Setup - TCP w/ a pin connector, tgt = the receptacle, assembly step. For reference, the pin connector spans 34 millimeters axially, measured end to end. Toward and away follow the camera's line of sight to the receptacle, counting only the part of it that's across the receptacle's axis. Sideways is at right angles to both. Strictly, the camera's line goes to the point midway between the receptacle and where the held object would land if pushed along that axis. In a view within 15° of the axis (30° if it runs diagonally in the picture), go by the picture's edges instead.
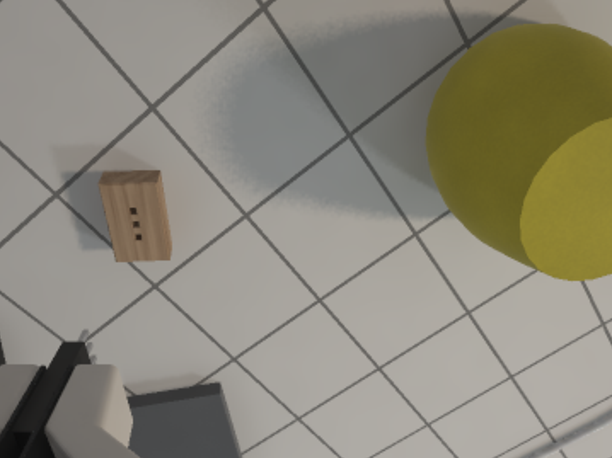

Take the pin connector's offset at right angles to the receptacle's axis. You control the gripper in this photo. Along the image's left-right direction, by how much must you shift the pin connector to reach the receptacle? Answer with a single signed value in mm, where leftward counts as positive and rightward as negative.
-1.9 mm
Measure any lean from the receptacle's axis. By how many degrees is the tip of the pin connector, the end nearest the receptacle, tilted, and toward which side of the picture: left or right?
5.9° to the right
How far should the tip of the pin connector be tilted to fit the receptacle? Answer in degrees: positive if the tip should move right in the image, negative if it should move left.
-5.9°
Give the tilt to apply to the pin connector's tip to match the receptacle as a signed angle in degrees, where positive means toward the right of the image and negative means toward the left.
-5.9°
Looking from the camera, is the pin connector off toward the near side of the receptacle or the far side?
Far side
